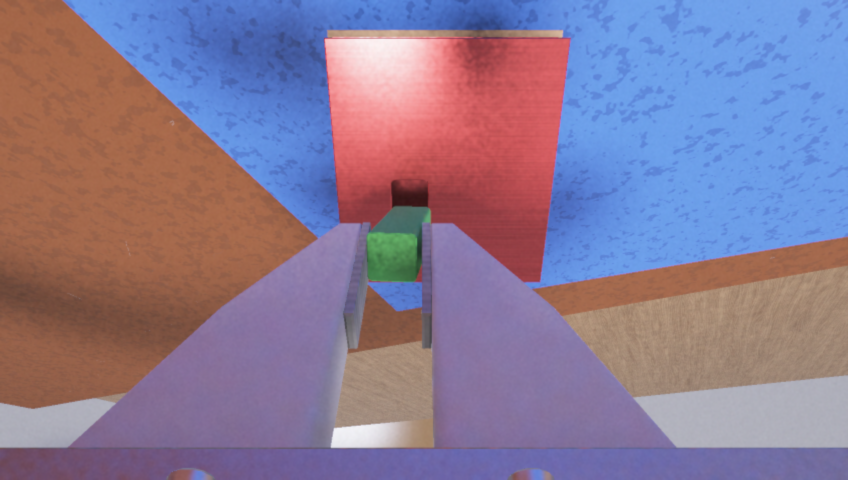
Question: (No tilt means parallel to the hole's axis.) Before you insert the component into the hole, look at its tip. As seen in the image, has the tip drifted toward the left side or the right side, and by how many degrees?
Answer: The right side, 7 degrees

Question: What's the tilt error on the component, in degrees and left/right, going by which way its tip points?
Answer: 7° right

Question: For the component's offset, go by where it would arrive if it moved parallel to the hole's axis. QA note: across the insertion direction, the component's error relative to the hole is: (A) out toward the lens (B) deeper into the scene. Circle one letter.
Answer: B

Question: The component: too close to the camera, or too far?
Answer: Too far

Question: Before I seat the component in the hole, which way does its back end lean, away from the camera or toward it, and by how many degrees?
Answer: Toward the camera, by 10 degrees.

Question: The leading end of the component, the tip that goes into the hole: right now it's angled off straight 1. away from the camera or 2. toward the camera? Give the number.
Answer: 1

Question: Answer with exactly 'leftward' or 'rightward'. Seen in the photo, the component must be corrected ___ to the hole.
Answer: leftward

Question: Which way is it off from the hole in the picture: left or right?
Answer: Right

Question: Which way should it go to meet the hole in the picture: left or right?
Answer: Left
